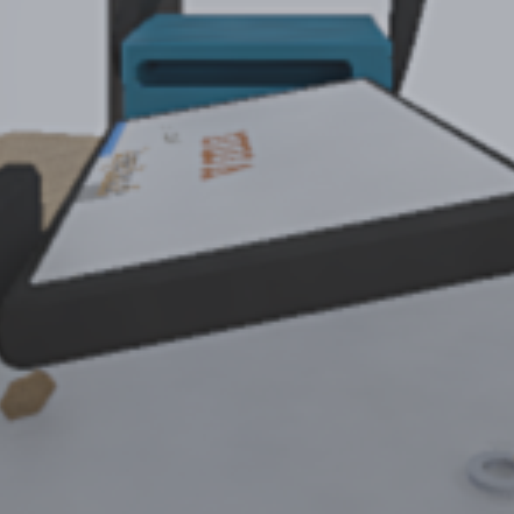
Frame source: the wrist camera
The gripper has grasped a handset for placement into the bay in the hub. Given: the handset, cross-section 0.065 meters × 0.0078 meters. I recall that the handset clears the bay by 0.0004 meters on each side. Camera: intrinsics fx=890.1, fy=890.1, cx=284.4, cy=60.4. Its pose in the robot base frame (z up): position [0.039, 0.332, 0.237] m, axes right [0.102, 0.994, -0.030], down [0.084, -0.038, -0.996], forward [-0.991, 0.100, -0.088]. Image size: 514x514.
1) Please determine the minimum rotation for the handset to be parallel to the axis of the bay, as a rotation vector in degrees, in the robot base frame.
[0, 5, -6]
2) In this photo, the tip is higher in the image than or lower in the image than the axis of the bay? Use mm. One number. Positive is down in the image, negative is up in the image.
-1.9
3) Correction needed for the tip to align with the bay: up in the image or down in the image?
down
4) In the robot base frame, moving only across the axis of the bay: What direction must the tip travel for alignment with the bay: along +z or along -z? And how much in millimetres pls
1.8 mm -z
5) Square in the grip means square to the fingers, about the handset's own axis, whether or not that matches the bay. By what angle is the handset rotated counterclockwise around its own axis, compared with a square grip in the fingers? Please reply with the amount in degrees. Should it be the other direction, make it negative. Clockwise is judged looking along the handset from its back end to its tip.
+9
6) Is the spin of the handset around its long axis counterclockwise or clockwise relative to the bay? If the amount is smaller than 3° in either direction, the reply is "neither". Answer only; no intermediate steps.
counterclockwise
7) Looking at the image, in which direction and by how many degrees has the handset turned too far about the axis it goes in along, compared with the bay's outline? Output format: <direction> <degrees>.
counterclockwise 9
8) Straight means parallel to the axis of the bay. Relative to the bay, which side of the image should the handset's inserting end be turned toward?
Right
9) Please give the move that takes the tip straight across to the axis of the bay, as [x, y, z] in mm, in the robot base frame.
[-0.5, -2.6, -1.8]
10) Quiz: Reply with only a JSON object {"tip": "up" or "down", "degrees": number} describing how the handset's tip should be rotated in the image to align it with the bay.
{"tip": "up", "degrees": 5}
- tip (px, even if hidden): [243, 114]
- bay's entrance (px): [244, 74]
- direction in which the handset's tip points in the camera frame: [-0.10, -0.09, 0.99]
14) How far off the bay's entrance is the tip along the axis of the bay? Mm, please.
Hard to tell when looking along the axis: about 50 to 78 mm. A look from the side would settle it.
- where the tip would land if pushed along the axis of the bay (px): [252, 68]
